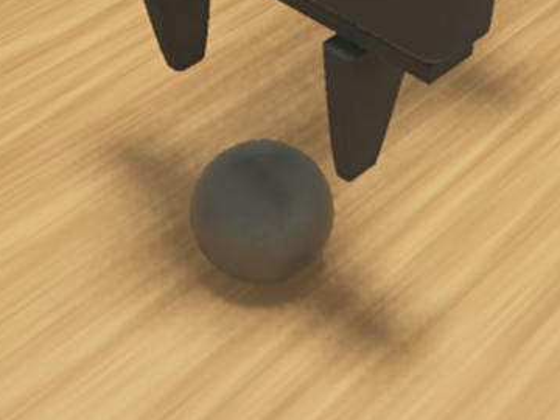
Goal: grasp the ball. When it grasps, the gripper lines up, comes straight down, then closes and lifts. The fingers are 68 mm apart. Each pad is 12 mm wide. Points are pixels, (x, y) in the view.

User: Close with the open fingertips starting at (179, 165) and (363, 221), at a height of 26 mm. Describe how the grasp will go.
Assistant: It's held firmly, and lifts cleanly.
